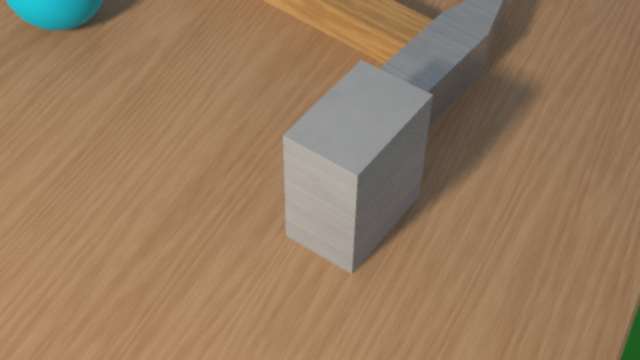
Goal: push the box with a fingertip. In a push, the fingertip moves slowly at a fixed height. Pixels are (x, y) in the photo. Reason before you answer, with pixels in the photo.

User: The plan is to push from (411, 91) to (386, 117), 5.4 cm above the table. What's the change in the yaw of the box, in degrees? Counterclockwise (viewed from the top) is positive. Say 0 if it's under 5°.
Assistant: Center of mass: (356, 168)
The line of the push goes through the center of mass.
That leaves almost no lever to turn it.
Answer: 0
